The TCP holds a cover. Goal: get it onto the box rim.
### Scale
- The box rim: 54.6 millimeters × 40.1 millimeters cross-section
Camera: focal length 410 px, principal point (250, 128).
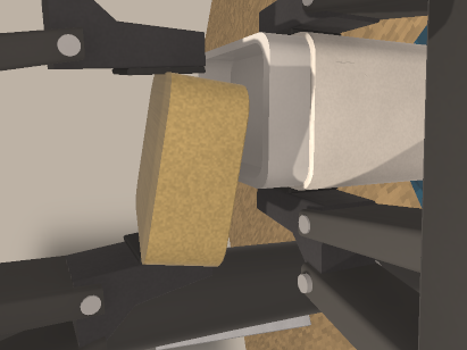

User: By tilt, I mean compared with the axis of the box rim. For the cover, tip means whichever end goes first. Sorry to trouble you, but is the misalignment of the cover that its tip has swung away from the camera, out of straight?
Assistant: No
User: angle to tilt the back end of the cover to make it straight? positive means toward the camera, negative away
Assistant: +7°
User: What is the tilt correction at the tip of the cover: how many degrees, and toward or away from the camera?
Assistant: 7° away from the camera
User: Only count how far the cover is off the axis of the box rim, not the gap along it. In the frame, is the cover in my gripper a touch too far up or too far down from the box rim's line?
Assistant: down
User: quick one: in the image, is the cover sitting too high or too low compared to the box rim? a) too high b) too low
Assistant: b
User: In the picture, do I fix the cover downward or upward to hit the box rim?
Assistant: Fix it upward in the picture.
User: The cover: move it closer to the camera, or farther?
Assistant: Farther
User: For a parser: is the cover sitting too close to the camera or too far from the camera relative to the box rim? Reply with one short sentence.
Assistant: It is too close to the camera.
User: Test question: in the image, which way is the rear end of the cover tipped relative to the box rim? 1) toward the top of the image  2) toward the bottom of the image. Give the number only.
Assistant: 1
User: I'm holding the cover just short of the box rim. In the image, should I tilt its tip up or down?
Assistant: Up
